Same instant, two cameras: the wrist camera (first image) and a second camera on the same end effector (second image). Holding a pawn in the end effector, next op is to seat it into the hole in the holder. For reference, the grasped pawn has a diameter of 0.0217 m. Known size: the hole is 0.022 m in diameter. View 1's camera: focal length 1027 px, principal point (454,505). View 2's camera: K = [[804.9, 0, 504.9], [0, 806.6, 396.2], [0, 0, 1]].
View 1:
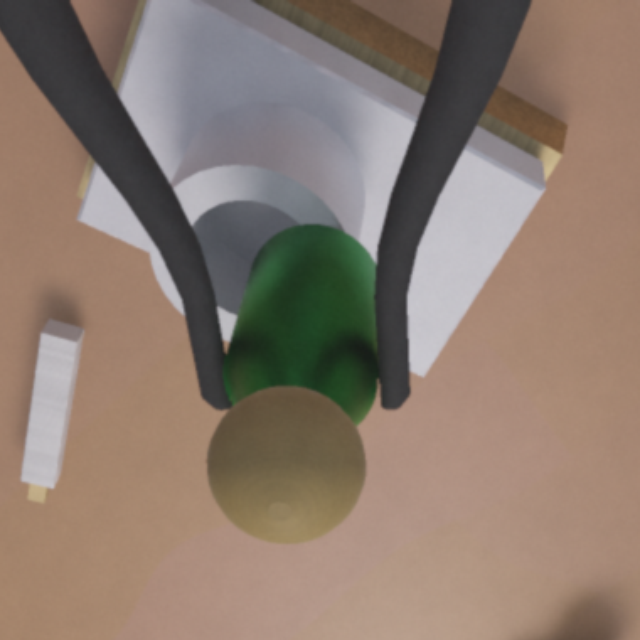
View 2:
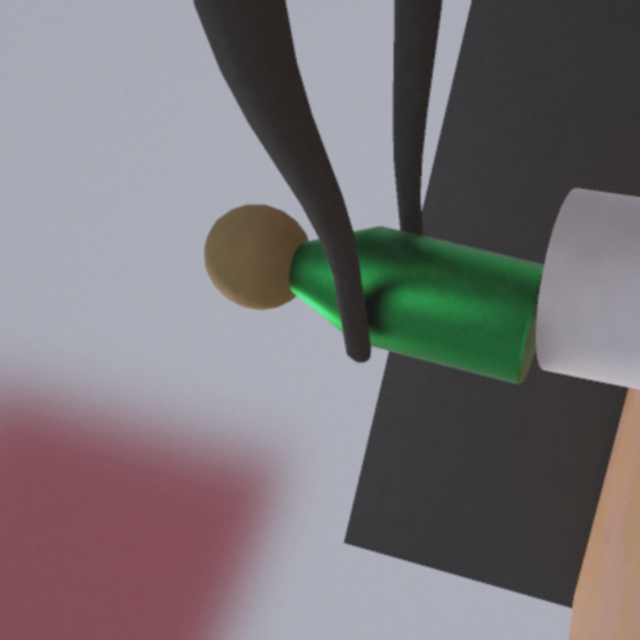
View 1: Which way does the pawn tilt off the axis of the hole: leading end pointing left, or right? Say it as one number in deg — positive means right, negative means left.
-1
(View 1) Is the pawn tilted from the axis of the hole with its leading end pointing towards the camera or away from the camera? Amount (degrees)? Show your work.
Leading end at (316,286)
50 mm back along its center line: (289,450)
If it were straight, that would be at (272,486)
The difference has a component of 37.1 px towards the camera
At about 5.85 px/mm, that's 37.1 / 5.85 = 6.3 mm
Its rear end leans asin(6.3 / 50) = 7° that way, so its leading end points away from the camera
Answer: Away, 7 degrees
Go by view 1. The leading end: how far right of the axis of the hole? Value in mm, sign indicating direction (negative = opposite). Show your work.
Leading end at (316,286), hole at (252,262)
Gap along the axis ≈ 1.8 mm
Pushed straight in, it lands at (317,280)
Its miss has a component of 67.6 px right
Scale that way ≈ 6.17 px/mm
Offset = 67.6 / 6.17 = 11.0 mm
Answer: +11.0
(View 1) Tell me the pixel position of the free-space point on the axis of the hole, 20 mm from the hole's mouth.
(231,329)
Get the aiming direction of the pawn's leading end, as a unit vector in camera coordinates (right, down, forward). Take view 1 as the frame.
[-0.04, -0.59, 0.81]
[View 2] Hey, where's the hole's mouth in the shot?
(561,280)
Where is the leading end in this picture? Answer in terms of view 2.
(536,326)
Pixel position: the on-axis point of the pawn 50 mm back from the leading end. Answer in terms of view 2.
(276,261)
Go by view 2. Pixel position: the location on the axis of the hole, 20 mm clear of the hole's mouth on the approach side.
(460,263)
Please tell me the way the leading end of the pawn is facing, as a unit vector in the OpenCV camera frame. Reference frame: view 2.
[0.96, 0.25, -0.12]
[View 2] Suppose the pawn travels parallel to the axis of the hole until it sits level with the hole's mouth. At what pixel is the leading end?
(545,327)
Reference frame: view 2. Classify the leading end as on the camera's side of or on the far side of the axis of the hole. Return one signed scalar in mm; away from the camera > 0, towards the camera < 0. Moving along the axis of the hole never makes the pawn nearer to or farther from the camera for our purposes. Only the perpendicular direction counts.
-6.5
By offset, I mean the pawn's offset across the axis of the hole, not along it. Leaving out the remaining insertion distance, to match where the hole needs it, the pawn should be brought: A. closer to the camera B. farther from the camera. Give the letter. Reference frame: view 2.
B
